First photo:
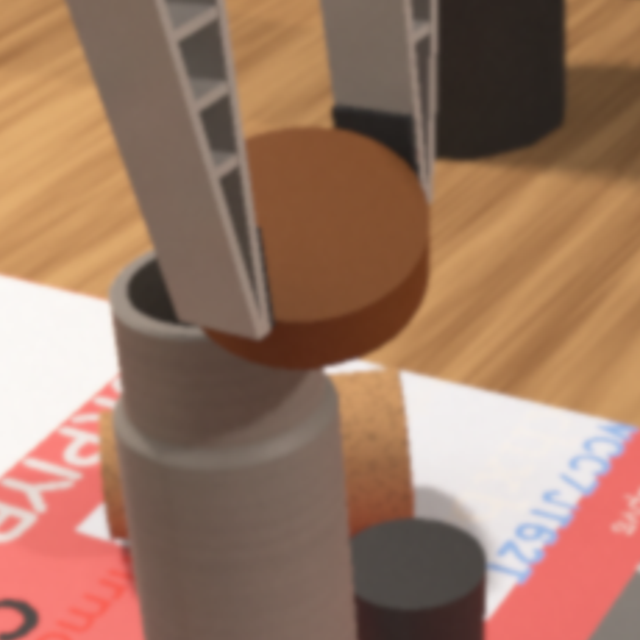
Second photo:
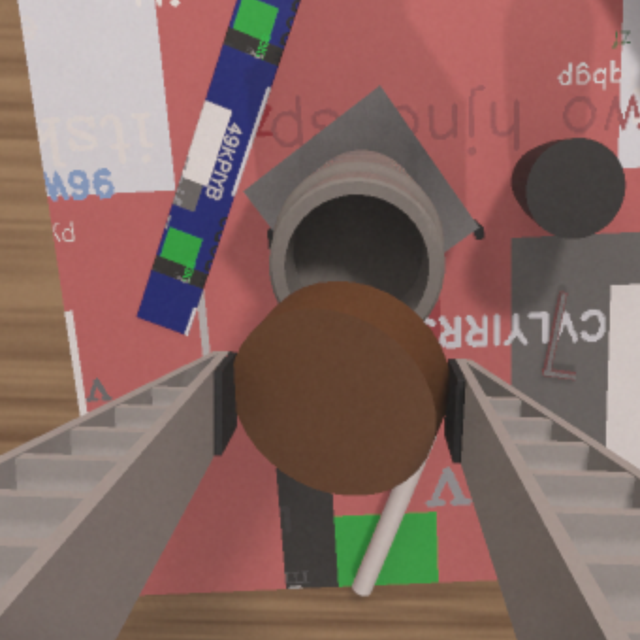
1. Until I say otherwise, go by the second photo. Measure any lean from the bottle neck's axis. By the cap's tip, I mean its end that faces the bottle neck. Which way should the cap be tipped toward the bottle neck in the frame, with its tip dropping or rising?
dropping

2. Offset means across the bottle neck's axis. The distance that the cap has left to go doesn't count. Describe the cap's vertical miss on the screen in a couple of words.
Too far down

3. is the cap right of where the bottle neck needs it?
no

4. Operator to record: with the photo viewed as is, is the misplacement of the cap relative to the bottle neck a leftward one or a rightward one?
Leftward

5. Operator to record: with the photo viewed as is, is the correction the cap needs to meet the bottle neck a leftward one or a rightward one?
Rightward

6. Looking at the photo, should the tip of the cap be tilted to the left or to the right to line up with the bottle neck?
To the left.
